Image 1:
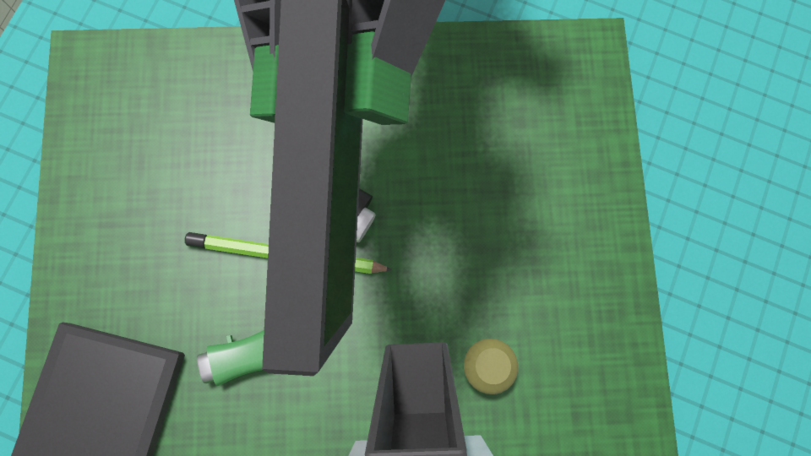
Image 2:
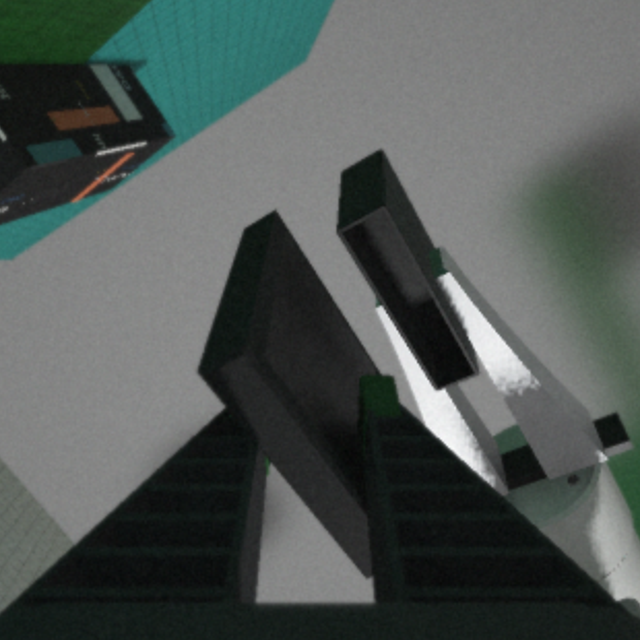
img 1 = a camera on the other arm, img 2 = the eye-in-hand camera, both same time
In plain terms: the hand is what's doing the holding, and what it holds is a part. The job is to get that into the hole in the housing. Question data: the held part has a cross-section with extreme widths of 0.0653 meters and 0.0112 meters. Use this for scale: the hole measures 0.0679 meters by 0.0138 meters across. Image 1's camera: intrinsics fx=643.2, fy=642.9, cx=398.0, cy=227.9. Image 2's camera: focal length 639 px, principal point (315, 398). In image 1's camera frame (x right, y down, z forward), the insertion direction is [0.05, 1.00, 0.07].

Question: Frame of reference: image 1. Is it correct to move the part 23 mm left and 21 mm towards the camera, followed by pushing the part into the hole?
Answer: No. That move goes the wrong way. Swing the part's rear end 6° left and 4° towards the camera, pivoting on its leading end. Shift the part 23 mm right and 21 mm towards the camera. Then slide it straight in.
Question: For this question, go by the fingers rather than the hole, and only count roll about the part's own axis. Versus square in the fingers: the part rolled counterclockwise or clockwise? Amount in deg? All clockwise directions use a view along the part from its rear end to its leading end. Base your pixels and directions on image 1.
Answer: counterclockwise, 31°
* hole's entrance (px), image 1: (416, 384)
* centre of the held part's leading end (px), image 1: (316, 345)
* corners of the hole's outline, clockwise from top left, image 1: (390, 345), (441, 343), (457, 447), (373, 450)
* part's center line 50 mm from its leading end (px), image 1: (326, 143)
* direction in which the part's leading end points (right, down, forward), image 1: [-0.05, 1.00, 0.00]
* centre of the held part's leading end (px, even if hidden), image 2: (318, 305)
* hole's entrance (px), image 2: (413, 308)
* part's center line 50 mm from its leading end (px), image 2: (315, 391)
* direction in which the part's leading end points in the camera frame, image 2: [0.01, -0.55, 0.84]
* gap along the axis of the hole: 5 mm
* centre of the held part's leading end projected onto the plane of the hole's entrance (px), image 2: (318, 298)
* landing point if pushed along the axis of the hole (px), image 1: (317, 364)
